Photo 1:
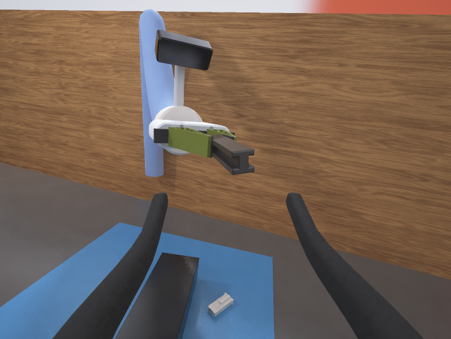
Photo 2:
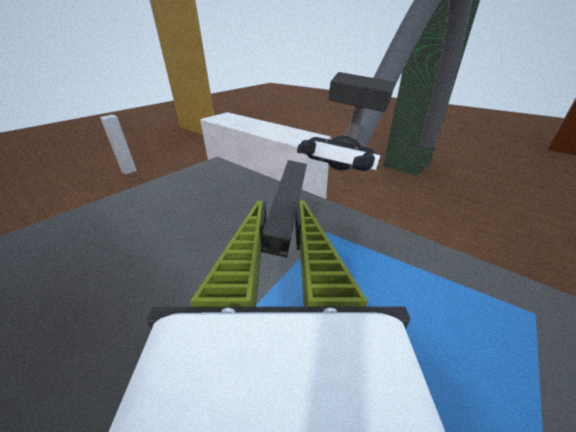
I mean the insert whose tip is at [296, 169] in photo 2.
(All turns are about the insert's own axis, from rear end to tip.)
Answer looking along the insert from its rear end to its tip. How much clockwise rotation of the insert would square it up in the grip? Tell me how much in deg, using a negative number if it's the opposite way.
-7.9
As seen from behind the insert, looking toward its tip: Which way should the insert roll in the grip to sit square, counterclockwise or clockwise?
counterclockwise
